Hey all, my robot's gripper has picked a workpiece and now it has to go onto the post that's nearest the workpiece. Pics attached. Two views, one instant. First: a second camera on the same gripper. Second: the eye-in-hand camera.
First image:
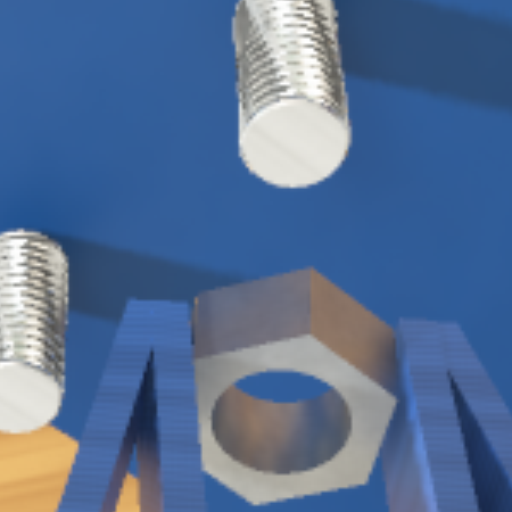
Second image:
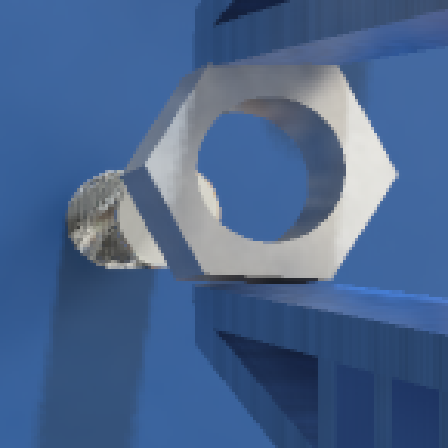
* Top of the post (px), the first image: (295, 145)
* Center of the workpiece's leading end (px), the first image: (283, 352)
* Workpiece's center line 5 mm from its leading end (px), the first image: (281, 403)
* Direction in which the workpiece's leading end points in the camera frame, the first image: [0.11, -0.68, 0.73]
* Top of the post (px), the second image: (168, 214)
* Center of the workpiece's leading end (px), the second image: (237, 181)
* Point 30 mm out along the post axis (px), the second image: (303, 202)
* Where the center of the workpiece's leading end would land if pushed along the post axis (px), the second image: (151, 193)
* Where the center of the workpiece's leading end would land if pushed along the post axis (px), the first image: (270, 157)

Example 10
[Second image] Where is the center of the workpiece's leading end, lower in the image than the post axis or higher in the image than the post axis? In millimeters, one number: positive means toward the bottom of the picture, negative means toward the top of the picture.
-1.6

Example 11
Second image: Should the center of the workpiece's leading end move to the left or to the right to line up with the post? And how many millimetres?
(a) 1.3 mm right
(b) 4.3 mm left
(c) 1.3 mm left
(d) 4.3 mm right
a

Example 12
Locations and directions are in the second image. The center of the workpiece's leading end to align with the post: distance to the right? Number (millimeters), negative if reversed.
1.3

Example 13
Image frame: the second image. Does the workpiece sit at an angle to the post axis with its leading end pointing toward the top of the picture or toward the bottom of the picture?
Down

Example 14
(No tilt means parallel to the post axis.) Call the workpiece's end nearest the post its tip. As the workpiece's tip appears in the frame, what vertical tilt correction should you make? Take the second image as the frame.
Tip tilted up
